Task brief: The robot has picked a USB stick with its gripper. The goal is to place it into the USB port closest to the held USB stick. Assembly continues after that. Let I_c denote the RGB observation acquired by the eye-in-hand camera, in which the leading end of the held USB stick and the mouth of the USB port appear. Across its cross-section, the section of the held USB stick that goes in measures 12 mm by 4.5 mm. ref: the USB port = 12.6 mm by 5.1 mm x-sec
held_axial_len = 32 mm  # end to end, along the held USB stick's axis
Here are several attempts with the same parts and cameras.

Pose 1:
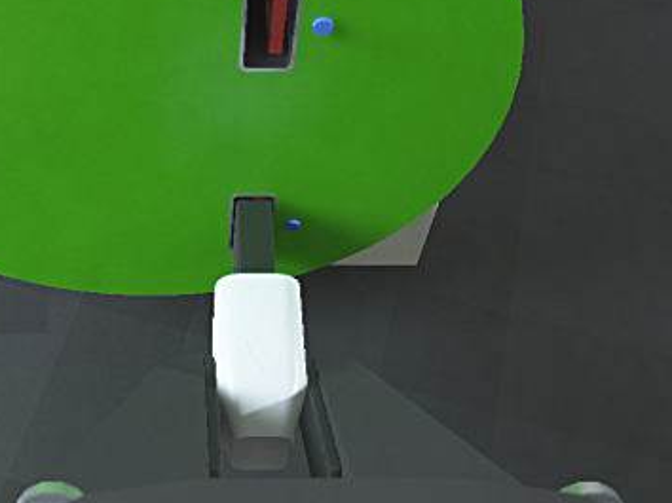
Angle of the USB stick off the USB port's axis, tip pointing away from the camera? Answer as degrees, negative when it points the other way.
0
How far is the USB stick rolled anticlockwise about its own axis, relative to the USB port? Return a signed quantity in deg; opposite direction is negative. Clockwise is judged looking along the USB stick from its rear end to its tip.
0
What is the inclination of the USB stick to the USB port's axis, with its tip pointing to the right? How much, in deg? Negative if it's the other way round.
0
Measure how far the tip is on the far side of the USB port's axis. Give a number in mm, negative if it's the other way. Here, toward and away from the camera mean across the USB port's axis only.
0.0
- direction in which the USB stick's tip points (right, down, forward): [0.00, -0.83, 0.56]

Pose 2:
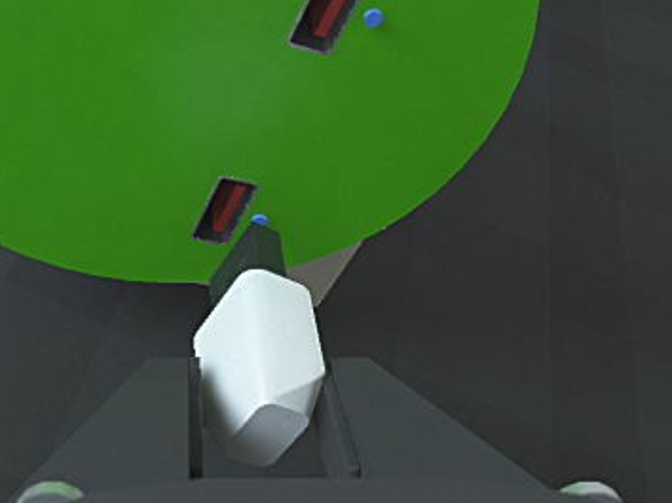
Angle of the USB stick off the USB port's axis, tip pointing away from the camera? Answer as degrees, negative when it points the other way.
9
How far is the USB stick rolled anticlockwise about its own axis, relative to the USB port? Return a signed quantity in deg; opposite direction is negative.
-10
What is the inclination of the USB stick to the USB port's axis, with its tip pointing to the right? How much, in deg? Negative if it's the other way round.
-2
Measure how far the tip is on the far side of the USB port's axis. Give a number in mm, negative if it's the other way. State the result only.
3.2
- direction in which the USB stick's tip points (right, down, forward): [-0.03, -0.62, 0.78]

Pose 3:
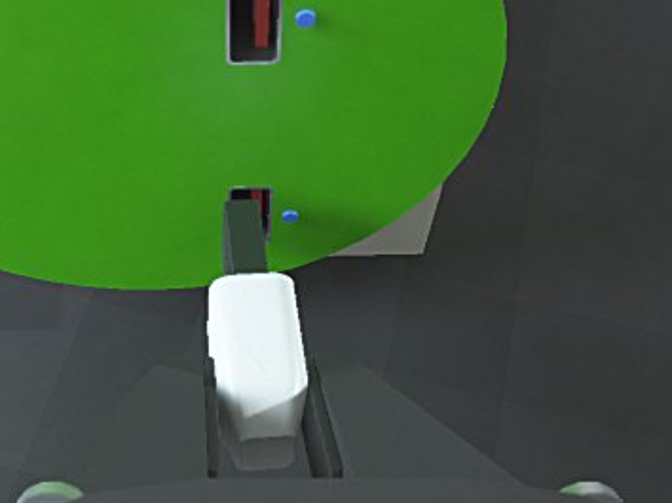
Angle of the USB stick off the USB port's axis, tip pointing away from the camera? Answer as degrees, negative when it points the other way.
0
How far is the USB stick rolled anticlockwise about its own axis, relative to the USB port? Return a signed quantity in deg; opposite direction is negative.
-2
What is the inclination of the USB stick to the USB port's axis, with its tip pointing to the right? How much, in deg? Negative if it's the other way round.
-4
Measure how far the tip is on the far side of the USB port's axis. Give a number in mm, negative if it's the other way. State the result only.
-1.2
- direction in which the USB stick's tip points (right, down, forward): [-0.07, -0.83, 0.56]

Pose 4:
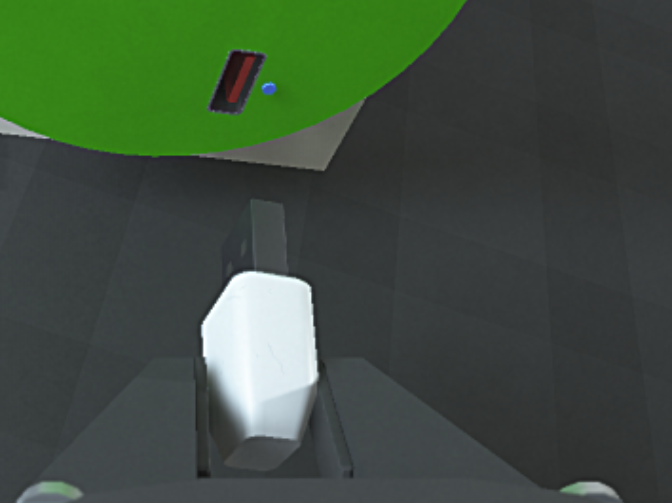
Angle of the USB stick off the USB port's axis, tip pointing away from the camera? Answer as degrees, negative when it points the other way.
-2
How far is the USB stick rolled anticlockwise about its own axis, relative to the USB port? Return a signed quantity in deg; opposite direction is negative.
-2
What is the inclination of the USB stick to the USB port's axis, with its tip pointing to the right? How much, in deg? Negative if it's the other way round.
6
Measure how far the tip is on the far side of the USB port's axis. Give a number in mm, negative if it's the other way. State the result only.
-2.3
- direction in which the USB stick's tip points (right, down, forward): [0.00, -0.83, 0.56]

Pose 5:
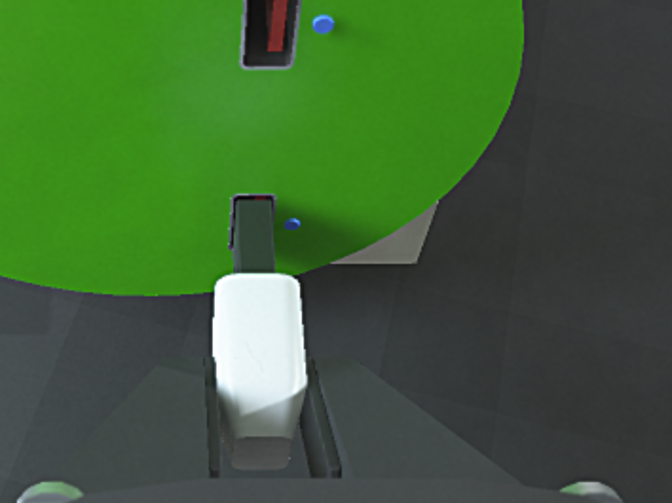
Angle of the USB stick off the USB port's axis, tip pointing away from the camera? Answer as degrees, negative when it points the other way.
0
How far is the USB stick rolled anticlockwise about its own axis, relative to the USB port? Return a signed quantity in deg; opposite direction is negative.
0
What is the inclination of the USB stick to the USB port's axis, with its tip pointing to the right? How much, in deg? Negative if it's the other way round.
0
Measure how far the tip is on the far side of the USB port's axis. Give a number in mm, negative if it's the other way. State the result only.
0.1
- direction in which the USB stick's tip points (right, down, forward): [0.00, -0.83, 0.56]

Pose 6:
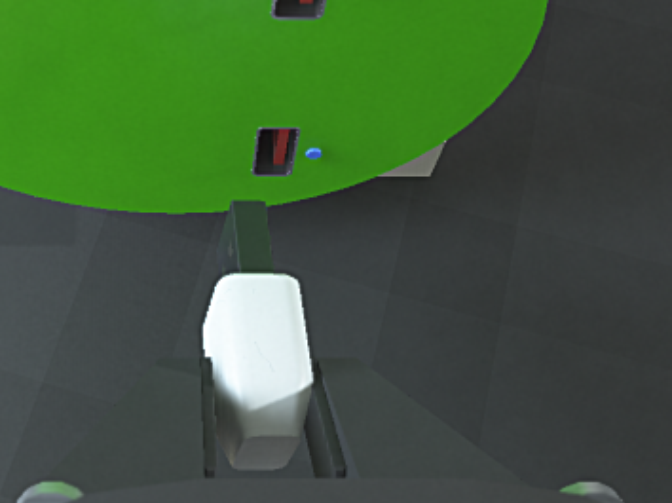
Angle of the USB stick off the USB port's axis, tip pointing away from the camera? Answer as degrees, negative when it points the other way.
8
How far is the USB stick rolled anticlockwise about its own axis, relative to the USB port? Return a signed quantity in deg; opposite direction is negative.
-8
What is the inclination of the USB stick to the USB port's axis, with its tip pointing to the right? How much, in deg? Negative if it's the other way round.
-4
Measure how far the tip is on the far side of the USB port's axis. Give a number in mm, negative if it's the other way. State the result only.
-0.7
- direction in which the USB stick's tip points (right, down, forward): [-0.06, -0.82, 0.57]

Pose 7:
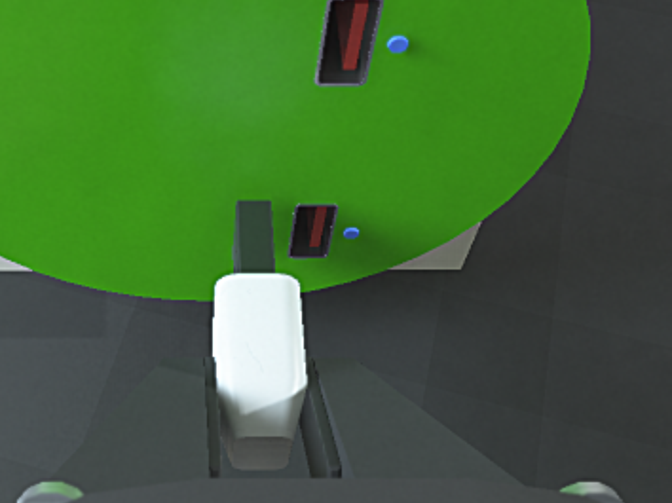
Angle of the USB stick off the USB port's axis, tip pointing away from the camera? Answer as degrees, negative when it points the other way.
0
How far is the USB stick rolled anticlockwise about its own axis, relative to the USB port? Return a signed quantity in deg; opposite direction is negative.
0
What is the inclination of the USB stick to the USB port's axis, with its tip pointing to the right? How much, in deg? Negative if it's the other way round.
0
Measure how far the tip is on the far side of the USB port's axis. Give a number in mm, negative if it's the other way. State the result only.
-5.1
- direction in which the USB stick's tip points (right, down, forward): [0.00, -0.83, 0.56]
